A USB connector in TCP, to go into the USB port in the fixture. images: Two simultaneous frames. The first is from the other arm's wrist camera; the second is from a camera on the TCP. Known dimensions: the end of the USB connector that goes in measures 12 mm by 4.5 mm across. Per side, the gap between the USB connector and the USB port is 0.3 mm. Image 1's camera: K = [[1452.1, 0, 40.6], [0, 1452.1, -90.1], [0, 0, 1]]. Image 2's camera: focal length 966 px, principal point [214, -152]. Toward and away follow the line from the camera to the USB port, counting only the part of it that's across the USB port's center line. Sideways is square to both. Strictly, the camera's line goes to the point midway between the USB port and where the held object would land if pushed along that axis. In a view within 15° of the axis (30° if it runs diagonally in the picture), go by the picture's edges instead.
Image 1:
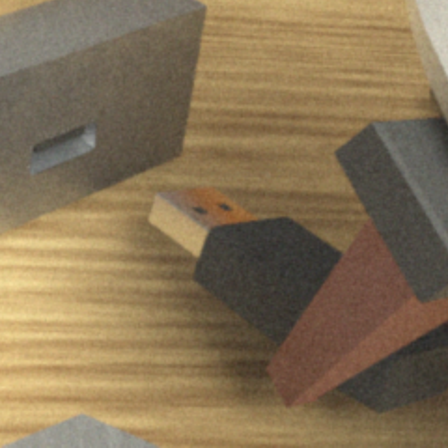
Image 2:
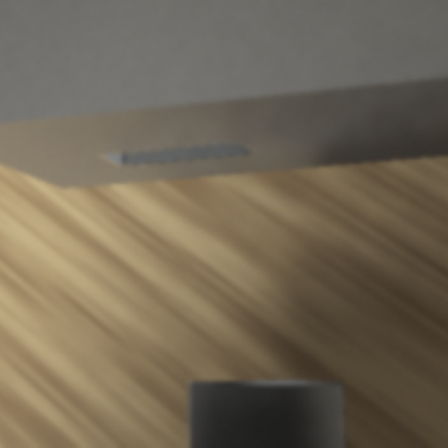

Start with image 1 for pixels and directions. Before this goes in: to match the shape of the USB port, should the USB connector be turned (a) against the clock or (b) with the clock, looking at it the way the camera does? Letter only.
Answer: a

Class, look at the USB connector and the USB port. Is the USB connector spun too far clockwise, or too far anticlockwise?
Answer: clockwise

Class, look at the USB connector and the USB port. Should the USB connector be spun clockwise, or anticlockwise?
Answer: anticlockwise

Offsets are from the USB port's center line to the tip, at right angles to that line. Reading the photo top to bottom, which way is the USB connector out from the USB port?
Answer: Toward the top

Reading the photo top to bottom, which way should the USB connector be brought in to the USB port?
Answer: Toward the bottom

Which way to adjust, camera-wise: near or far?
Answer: Near.

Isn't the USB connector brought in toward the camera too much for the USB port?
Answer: No

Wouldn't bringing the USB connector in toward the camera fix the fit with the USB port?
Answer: Yes

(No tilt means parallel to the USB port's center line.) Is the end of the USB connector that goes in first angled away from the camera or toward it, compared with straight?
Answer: away
